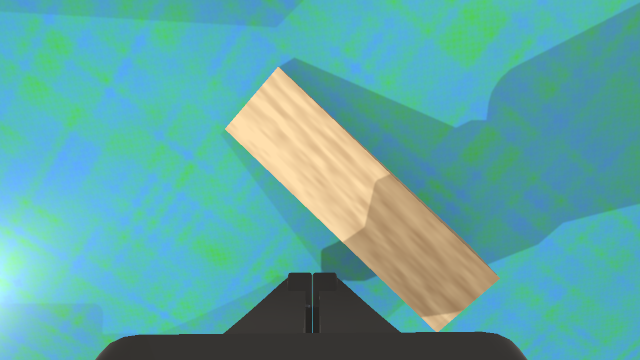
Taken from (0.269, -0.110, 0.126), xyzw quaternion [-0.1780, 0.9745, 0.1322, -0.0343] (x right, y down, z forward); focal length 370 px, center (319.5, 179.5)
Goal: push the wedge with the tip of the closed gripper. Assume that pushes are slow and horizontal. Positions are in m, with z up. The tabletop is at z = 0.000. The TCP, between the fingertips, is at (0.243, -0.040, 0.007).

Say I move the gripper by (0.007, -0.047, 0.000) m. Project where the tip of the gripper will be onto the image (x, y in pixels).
(342, 162)

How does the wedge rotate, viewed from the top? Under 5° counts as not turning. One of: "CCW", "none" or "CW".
CW
